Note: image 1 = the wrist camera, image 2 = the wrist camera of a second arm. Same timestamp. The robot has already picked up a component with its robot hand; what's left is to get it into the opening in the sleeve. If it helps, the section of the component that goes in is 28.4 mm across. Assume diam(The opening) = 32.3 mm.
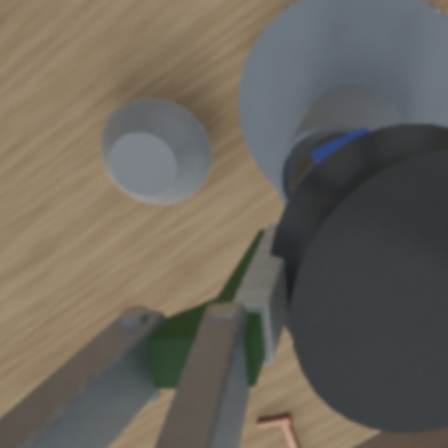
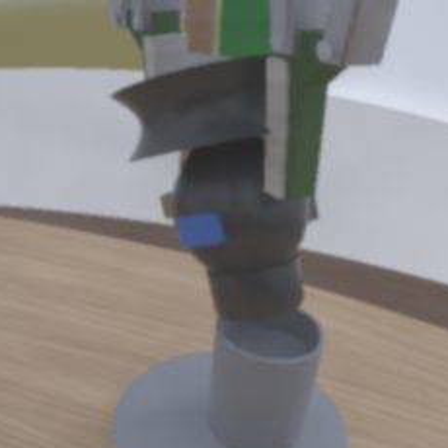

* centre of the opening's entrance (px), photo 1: (336, 182)
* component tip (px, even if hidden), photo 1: (339, 180)
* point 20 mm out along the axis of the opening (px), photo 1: (326, 211)
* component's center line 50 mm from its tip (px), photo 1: (401, 251)
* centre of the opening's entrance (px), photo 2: (271, 328)
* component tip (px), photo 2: (260, 306)
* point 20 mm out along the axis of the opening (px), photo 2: (279, 274)
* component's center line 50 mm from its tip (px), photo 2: (226, 147)
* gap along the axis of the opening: 8.1 mm
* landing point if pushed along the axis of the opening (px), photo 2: (257, 327)
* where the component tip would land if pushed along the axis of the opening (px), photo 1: (343, 169)
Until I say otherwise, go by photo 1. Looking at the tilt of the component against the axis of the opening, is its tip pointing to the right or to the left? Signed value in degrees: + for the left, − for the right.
+20.7
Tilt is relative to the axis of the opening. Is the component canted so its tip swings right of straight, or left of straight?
Left
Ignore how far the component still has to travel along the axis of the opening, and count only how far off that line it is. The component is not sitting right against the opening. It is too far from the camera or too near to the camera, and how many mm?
Too near to the camera, by 4.5 mm.
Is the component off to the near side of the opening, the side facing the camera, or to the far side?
near
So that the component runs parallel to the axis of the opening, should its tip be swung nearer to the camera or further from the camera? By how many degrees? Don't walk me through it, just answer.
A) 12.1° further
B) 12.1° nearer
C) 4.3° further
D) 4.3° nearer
B
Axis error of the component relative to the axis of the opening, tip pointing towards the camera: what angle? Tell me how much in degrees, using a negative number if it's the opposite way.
-12.1
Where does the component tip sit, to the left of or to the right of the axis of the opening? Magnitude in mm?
right, 0.5 mm
